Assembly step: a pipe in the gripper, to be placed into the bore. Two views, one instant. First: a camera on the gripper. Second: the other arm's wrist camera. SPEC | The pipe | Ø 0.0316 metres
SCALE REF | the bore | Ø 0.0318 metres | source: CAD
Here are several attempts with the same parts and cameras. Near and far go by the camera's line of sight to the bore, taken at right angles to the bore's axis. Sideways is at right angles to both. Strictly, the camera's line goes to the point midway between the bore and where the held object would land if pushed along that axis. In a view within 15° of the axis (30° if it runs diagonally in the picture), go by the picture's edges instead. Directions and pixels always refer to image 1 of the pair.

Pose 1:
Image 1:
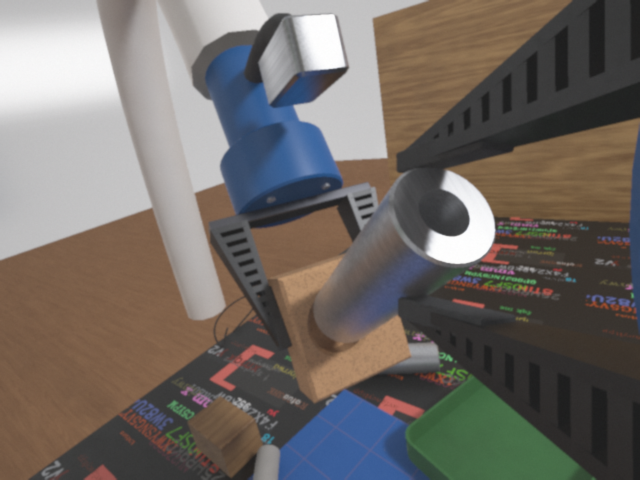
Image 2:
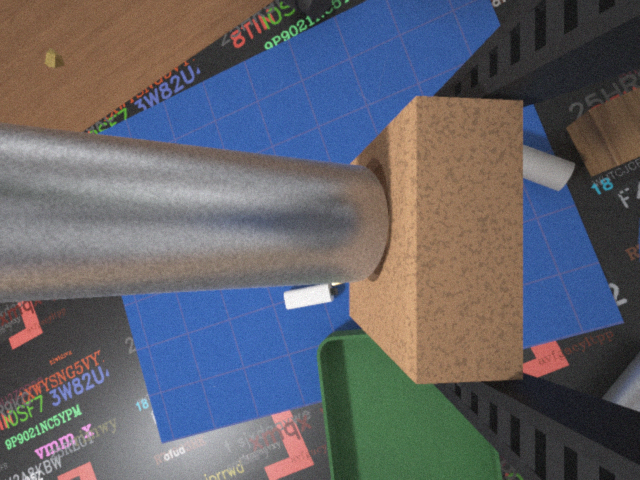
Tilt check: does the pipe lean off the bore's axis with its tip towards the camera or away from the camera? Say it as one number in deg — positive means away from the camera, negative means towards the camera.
12
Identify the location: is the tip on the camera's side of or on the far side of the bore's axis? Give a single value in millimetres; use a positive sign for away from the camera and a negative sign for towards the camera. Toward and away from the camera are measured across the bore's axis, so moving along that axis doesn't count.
-2.1
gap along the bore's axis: 6.9 mm

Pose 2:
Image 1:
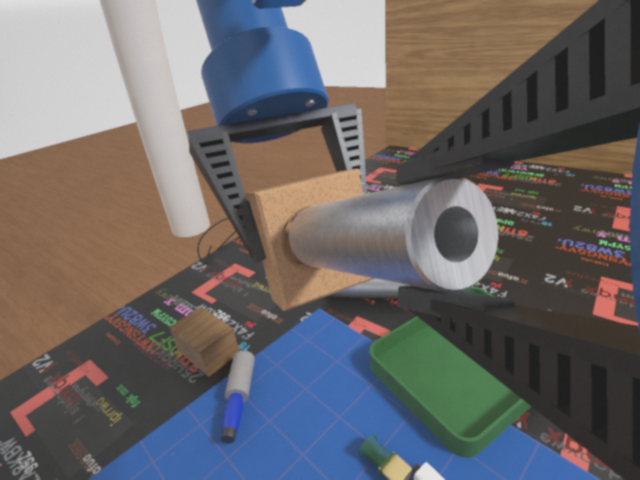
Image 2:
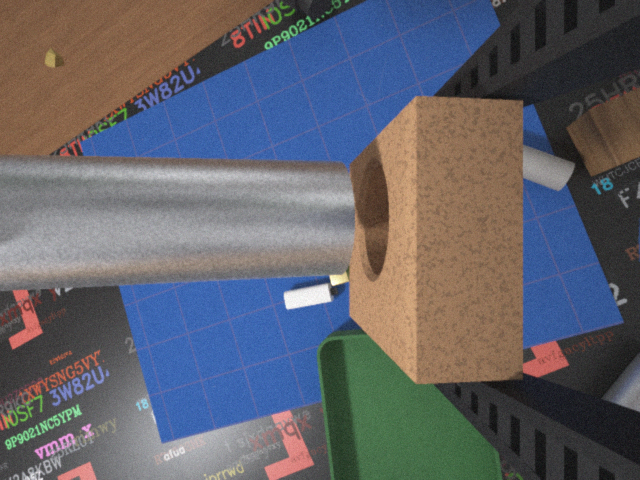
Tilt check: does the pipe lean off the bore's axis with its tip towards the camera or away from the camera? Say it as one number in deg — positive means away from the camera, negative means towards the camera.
2
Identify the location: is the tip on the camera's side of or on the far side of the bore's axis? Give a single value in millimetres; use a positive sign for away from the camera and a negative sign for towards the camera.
-1.6
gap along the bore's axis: 10.2 mm

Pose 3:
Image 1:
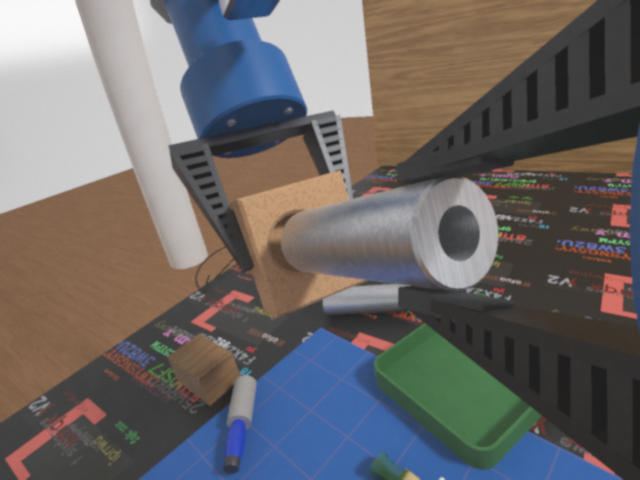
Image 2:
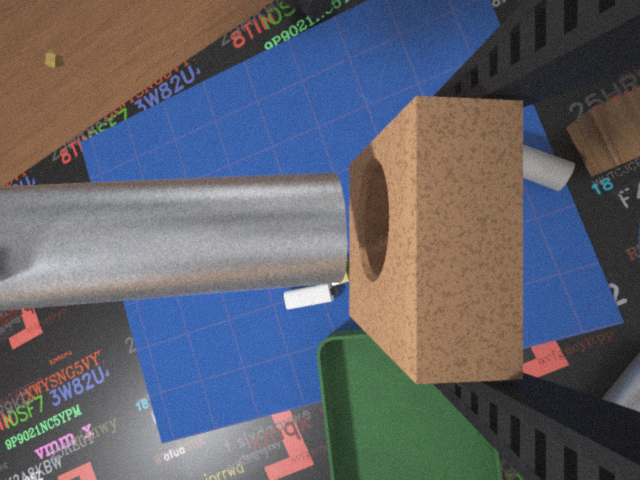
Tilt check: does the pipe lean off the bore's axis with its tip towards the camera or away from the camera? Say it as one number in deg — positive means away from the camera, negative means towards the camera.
-3
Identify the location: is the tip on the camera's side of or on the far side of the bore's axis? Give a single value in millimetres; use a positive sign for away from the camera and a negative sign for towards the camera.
2.0
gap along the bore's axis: 10.4 mm

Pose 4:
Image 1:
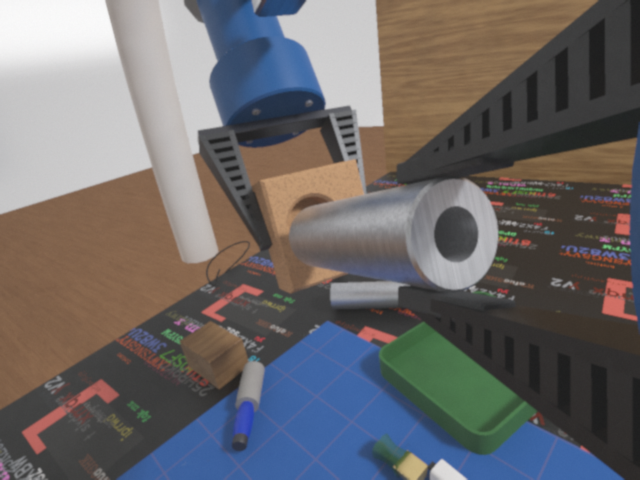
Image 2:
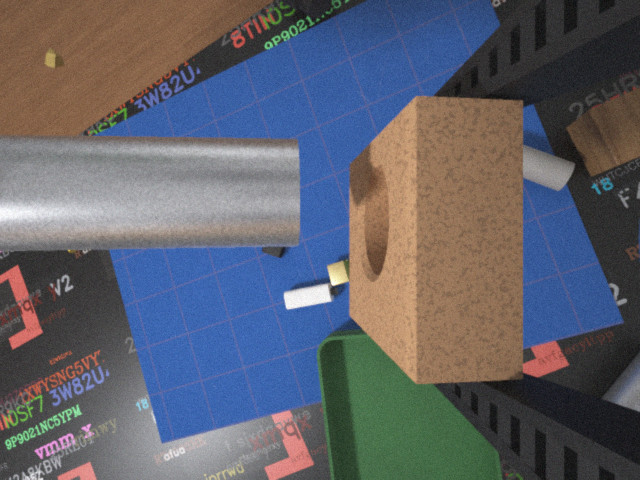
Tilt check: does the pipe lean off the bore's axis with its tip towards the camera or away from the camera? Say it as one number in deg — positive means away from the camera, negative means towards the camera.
-1
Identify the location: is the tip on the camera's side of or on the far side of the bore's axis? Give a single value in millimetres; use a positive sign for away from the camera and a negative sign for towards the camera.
-7.1
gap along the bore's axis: 21.1 mm

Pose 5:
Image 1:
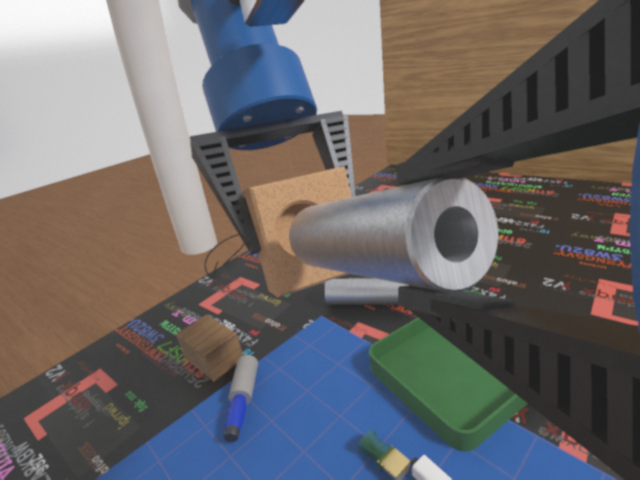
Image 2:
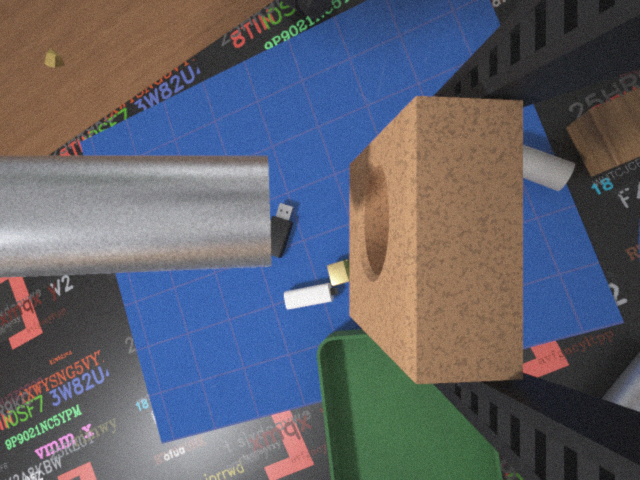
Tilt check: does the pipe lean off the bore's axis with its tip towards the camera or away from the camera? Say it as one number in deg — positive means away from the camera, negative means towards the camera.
-1
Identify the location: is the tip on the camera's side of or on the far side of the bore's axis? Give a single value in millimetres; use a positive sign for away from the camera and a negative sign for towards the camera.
-1.7
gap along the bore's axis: 29.2 mm

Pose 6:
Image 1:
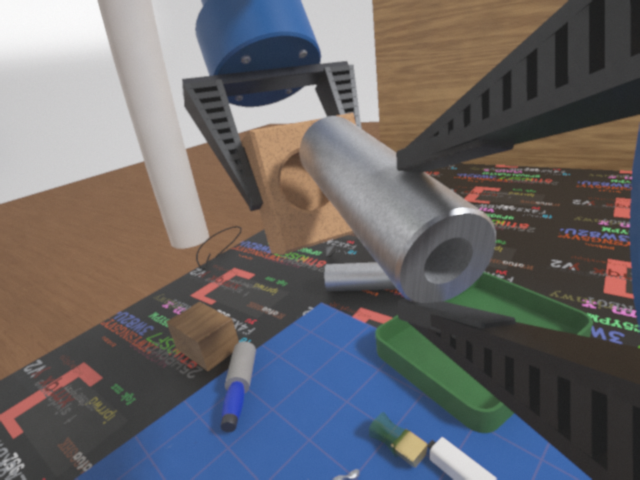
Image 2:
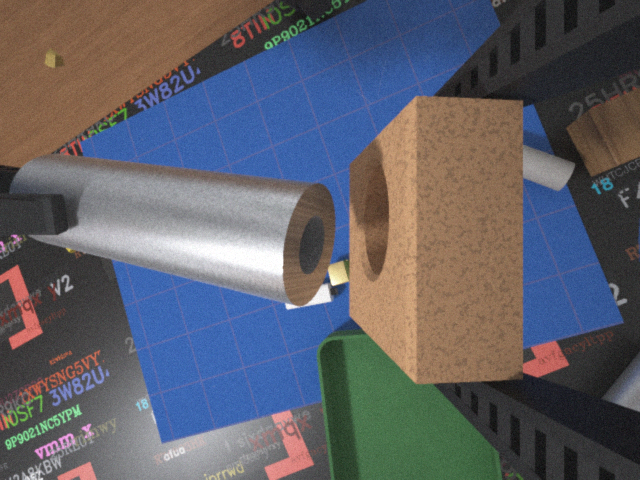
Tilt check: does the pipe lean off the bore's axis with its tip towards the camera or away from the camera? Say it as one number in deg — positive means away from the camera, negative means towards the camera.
16
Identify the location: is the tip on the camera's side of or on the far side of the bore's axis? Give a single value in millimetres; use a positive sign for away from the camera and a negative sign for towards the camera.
9.1
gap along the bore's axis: 18.1 mm
